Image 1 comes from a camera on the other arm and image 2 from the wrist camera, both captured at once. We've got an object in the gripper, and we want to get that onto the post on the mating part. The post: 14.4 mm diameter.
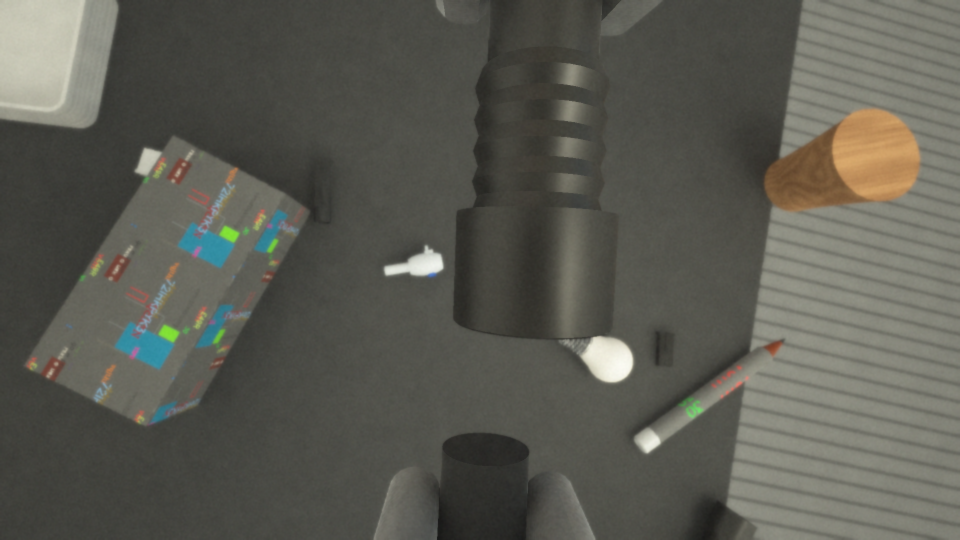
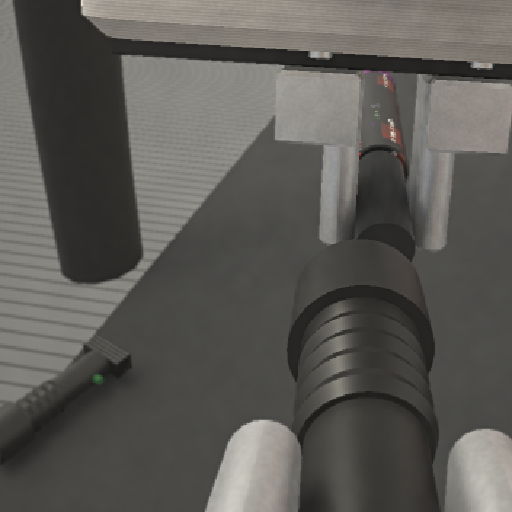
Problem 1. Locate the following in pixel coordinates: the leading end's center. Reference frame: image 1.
(530, 322)

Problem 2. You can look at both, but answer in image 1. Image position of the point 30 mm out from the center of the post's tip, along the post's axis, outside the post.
(494, 266)

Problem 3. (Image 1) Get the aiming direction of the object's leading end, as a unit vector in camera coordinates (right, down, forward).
[-0.04, 1.00, 0.06]

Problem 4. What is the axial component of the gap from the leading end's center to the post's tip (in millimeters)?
21

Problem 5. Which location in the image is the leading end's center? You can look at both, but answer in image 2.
(358, 296)

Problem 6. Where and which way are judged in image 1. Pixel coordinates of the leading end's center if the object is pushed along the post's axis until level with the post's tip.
(524, 454)

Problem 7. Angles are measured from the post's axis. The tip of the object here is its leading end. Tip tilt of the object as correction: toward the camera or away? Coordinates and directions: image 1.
As correction, the tip should be tilted 7° toward the camera.

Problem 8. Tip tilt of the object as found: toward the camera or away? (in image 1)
As found, the tip is tilted 7° away from the camera.

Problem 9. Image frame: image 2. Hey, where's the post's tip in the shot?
(384, 249)

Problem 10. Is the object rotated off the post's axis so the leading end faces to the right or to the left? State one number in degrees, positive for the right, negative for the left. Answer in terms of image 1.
0

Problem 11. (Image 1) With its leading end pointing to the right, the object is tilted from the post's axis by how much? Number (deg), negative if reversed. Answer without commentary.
0

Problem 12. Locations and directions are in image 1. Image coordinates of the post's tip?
(485, 447)

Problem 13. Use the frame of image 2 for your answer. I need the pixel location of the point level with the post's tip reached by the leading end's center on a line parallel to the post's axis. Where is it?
(359, 239)

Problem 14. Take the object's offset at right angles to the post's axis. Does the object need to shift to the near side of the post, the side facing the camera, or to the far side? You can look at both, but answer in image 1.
far

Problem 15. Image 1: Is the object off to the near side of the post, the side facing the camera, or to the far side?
near

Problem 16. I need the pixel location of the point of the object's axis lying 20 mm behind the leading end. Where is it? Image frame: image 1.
(536, 198)

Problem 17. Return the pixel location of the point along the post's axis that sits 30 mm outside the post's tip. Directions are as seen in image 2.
(390, 339)

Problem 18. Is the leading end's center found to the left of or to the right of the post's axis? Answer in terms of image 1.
Right

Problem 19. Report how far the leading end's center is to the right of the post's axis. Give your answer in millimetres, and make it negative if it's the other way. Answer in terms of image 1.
6
